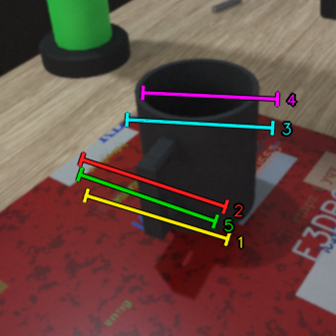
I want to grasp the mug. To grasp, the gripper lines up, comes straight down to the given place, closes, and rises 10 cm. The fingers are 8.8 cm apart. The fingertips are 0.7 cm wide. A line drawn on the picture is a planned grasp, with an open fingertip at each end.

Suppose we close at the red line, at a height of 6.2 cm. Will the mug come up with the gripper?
Yes
